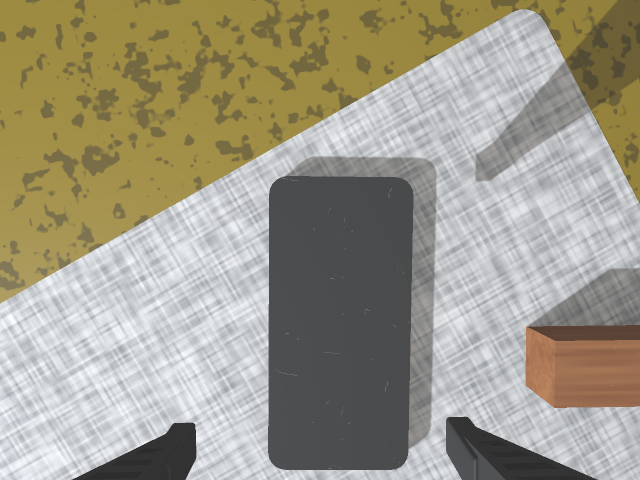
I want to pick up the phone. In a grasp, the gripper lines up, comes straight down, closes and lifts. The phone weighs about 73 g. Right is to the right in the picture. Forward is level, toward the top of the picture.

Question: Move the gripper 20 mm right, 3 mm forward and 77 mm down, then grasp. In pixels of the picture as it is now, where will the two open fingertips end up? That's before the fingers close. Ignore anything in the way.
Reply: (279, 353) and (436, 350)

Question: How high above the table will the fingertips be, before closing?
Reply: 3 mm

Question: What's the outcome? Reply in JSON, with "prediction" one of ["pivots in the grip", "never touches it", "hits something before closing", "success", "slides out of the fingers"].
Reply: {"prediction": "hits something before closing"}

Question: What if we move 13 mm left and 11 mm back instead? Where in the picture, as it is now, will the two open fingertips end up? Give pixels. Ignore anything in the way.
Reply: (156, 474) and (405, 468)

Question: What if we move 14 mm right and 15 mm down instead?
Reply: (246, 418) and (469, 413)

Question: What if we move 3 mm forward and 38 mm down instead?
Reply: (222, 383) and (416, 379)
